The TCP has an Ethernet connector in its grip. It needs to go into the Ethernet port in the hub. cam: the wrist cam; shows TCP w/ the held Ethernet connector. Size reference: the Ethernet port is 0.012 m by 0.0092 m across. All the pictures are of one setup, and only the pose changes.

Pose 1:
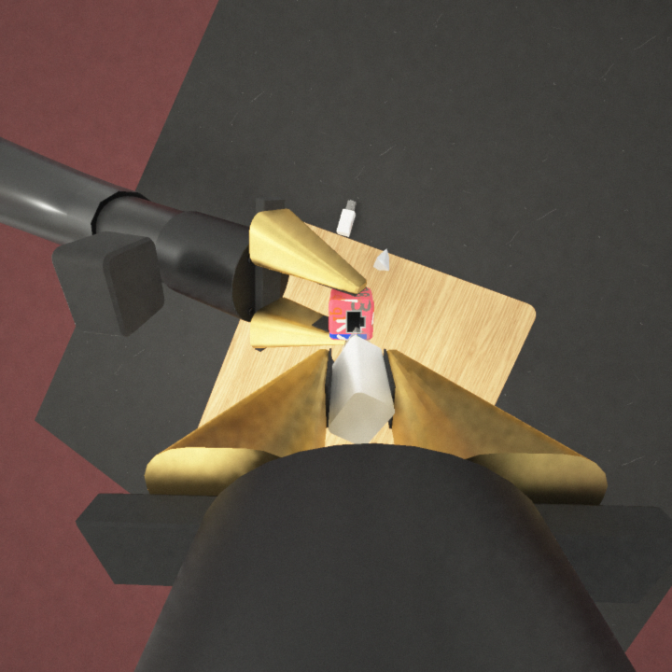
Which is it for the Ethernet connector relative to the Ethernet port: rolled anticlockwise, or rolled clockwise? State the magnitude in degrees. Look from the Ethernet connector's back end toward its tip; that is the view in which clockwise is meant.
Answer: clockwise, 31°
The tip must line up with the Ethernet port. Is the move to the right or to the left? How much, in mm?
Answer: left, 0.4 mm
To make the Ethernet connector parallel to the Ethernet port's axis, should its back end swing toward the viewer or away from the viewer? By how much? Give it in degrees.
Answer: toward, 1°
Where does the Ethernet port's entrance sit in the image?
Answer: (353, 322)
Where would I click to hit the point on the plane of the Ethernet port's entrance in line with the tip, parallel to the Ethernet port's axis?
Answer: (354, 314)
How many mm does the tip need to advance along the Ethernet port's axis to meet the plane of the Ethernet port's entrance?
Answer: 29.0 mm

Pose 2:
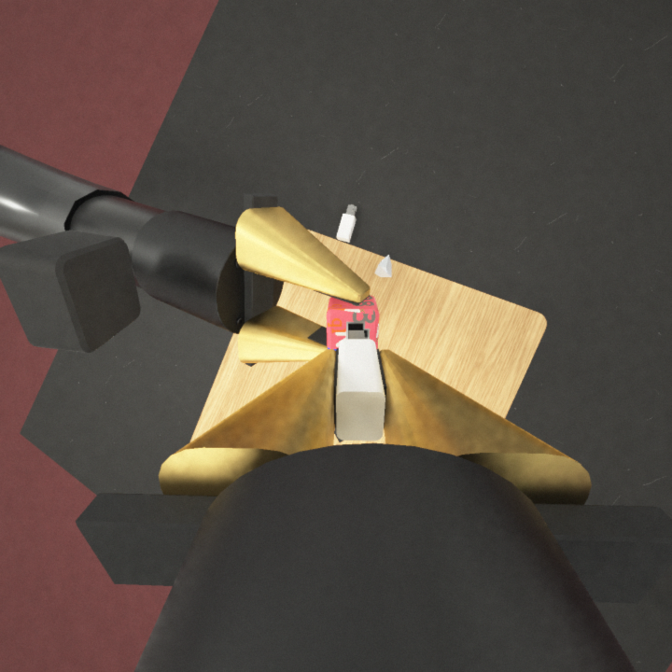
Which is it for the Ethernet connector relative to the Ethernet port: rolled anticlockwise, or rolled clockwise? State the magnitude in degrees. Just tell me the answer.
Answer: 0°
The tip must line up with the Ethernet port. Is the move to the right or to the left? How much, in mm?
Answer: 0.0 mm
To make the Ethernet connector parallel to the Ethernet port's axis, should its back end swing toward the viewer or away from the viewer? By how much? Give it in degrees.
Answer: 0°
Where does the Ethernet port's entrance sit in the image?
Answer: (355, 335)
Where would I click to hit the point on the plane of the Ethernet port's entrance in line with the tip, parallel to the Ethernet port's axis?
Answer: (355, 335)
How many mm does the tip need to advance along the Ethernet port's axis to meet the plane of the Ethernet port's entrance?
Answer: 7.1 mm

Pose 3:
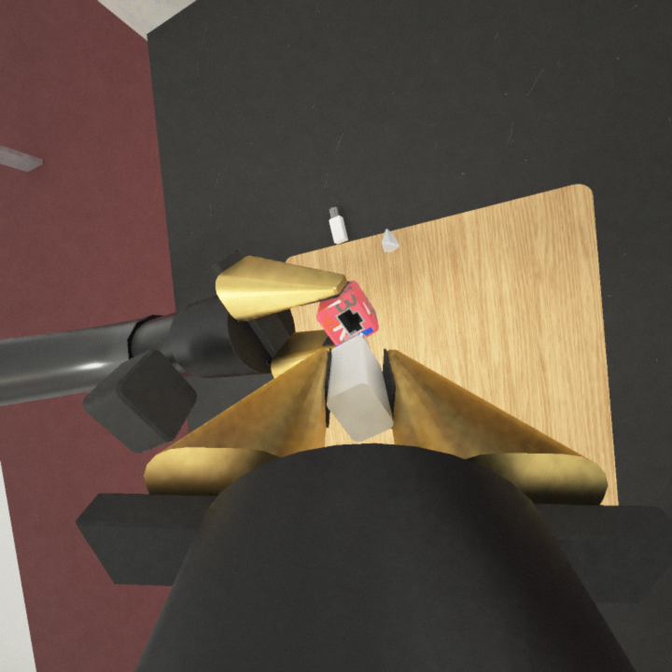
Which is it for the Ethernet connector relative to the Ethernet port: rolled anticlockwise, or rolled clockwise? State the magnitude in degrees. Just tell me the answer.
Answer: clockwise, 2°
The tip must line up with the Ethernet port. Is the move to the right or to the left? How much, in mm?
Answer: left, 2.2 mm
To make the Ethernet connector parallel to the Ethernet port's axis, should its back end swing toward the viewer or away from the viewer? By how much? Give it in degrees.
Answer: away, 2°
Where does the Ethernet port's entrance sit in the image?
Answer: (350, 322)
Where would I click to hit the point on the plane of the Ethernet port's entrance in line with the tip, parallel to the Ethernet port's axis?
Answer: (354, 329)
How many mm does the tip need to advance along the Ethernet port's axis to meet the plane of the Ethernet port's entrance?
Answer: 15.5 mm

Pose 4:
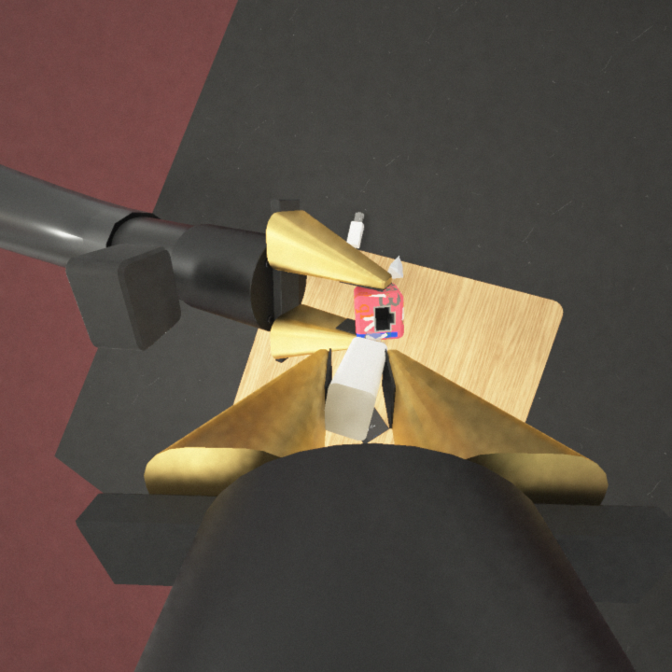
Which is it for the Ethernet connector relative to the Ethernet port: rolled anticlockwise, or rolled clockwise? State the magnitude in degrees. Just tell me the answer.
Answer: clockwise, 15°
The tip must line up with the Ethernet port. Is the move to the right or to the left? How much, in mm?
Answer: right, 7.4 mm
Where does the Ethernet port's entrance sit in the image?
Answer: (382, 319)
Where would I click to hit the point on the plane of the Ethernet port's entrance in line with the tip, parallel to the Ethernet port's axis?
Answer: (369, 327)
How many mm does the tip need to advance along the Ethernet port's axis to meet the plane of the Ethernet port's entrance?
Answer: 19.6 mm

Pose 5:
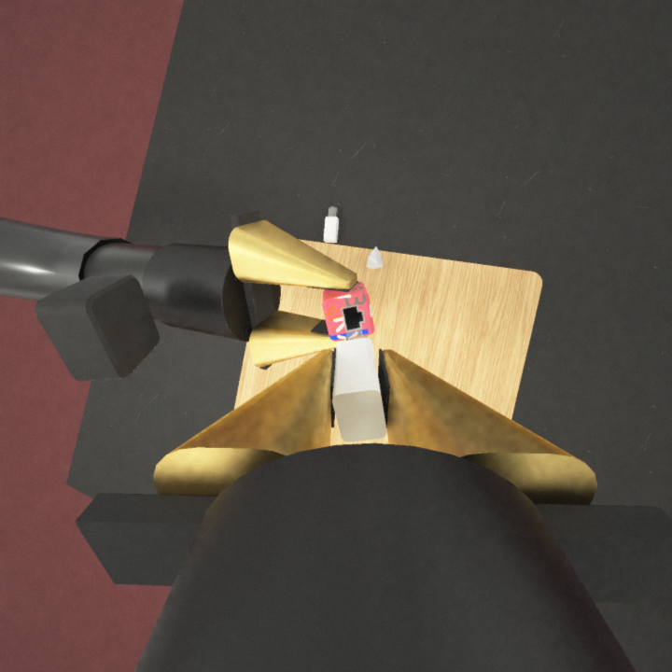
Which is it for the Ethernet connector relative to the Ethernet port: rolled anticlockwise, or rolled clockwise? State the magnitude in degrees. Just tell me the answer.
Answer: clockwise, 1°
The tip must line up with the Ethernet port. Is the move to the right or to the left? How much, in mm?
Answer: left, 0.1 mm
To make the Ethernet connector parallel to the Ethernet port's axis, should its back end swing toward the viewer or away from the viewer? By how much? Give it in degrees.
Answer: 0°
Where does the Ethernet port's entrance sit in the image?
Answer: (351, 318)
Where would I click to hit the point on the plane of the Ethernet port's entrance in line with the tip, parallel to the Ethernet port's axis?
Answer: (352, 322)
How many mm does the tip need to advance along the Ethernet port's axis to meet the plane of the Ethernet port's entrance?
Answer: 23.4 mm

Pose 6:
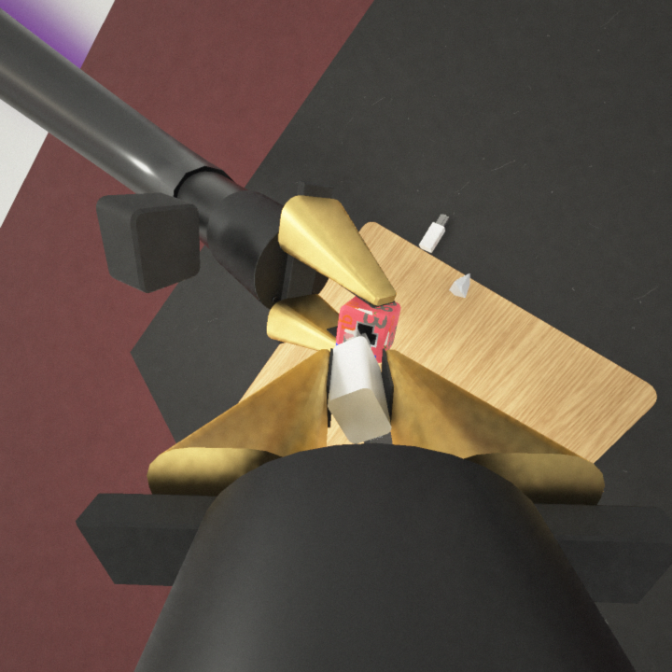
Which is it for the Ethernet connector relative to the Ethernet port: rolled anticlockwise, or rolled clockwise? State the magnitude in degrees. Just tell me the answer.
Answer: anticlockwise, 33°
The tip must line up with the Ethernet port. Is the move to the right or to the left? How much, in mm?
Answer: right, 2.1 mm
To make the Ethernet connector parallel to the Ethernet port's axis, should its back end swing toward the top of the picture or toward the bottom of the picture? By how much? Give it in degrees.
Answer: up, 2°
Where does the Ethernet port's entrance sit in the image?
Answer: (363, 336)
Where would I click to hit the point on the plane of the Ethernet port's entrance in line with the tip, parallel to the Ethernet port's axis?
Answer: (359, 338)
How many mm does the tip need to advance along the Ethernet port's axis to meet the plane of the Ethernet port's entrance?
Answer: 4.3 mm
